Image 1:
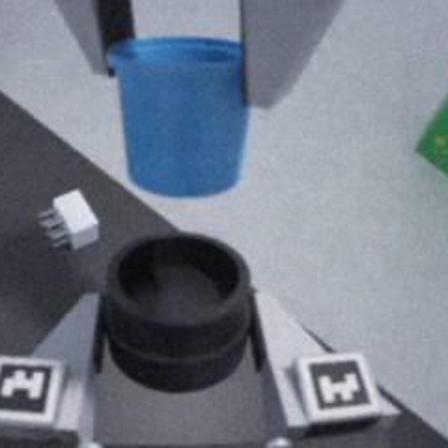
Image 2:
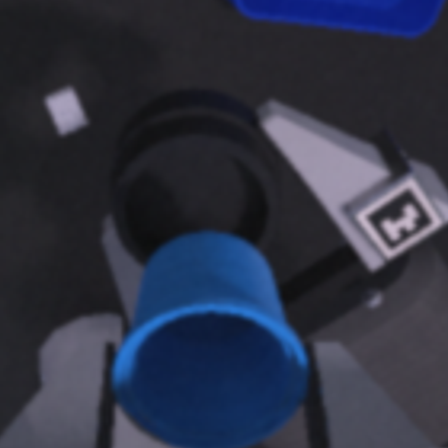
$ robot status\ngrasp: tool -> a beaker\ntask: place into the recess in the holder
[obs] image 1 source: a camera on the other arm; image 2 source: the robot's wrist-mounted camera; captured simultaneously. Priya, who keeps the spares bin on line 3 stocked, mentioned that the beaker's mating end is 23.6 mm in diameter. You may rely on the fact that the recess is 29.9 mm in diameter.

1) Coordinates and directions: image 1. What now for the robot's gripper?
It's lined up and straight, so push it straight in.
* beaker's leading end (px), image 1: (184, 170)
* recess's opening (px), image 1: (178, 271)
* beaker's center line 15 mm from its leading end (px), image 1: (185, 101)
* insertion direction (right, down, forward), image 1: [0.00, 0.84, 0.55]
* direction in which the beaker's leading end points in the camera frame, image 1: [0.00, 0.84, 0.54]
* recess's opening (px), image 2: (196, 214)
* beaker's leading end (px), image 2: (206, 290)
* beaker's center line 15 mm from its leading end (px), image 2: (209, 342)
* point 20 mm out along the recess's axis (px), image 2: (198, 265)
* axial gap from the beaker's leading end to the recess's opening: 2.8 cm
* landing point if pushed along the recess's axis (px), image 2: (203, 215)
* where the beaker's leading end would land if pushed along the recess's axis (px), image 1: (182, 274)
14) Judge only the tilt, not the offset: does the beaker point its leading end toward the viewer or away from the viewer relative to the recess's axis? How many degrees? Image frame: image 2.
0°
